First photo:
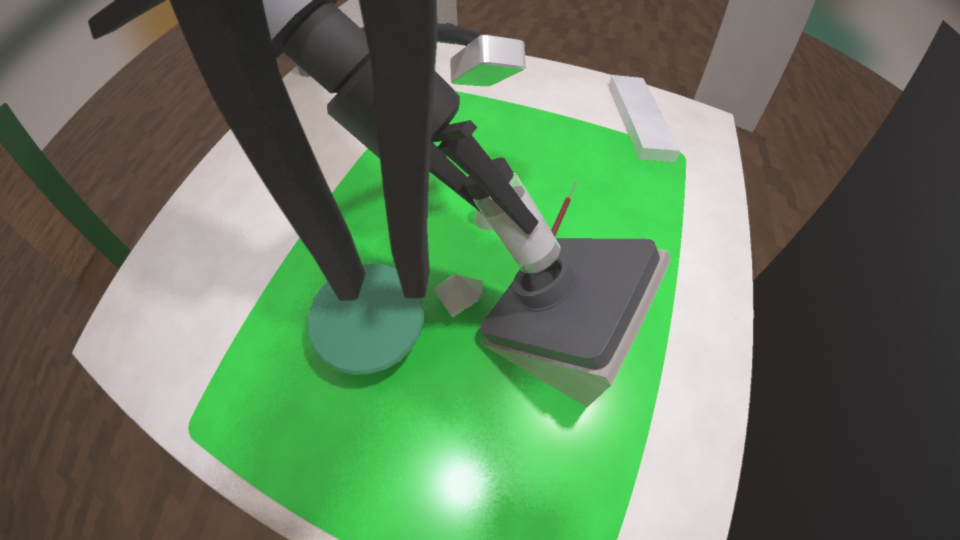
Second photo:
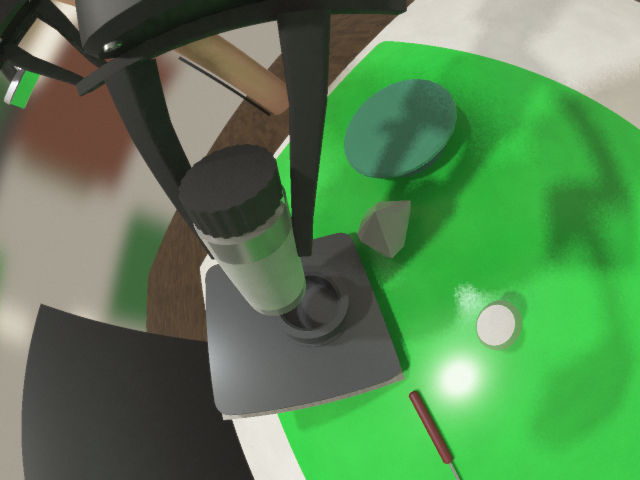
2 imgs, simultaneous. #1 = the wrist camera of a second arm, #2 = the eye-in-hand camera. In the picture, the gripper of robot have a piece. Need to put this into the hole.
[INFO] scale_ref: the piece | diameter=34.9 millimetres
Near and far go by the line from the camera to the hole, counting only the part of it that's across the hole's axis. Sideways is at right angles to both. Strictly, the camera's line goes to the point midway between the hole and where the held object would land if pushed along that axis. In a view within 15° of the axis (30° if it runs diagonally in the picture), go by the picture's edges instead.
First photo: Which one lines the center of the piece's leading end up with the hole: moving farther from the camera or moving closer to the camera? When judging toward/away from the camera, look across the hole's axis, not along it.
Farther
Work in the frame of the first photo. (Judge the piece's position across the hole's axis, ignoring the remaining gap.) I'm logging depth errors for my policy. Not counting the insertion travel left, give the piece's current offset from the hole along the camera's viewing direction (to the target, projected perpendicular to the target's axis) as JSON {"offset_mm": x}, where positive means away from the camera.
{"offset_mm": -14.3}
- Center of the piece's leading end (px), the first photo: [541, 258]
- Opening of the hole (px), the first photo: [539, 273]
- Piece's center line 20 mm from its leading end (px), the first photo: [528, 239]
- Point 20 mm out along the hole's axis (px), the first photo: [528, 255]
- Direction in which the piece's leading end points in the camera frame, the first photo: [0.53, 0.71, 0.46]
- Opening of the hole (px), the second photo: [308, 299]
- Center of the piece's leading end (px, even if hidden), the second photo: [275, 287]
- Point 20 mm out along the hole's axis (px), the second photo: [303, 286]
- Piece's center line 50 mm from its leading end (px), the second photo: [251, 235]
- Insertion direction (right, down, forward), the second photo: [0.09, 0.58, 0.81]
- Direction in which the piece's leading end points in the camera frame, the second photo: [0.06, 0.58, 0.81]
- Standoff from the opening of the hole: 20.3 mm
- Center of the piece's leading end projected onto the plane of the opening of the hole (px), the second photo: [283, 301]
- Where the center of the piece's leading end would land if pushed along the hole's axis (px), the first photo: [552, 277]
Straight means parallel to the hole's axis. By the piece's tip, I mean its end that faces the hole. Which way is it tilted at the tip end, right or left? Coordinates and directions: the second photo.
left
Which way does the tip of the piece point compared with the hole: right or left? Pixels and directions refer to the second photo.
Left
